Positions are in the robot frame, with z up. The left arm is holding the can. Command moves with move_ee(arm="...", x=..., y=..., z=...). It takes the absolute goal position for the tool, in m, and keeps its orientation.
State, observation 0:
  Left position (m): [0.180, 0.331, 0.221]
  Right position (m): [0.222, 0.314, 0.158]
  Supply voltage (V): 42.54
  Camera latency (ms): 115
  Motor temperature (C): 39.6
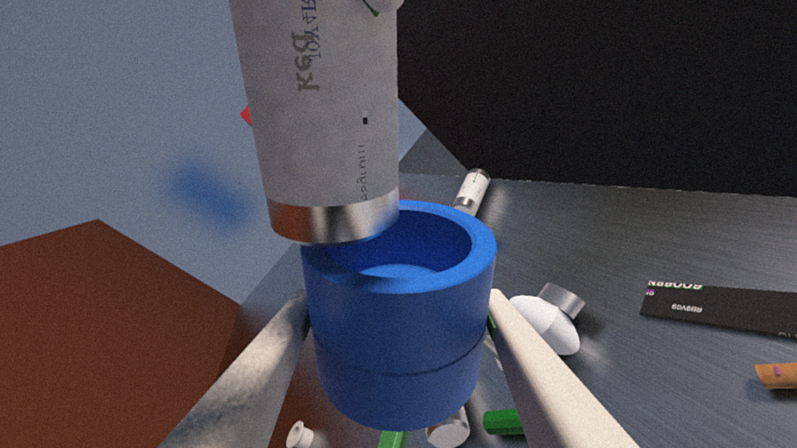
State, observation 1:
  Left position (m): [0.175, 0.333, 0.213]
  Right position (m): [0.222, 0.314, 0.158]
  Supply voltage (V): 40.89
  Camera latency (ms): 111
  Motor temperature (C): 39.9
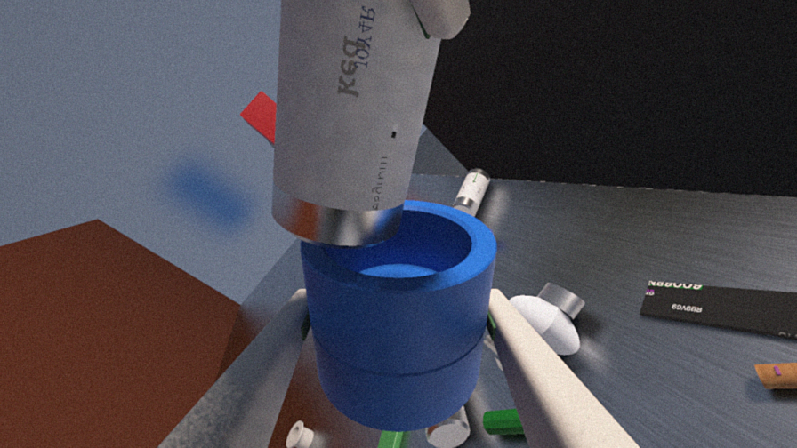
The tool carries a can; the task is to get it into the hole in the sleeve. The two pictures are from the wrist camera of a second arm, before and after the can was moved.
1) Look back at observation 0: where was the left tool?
[0.180, 0.331, 0.221]
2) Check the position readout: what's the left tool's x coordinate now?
0.175
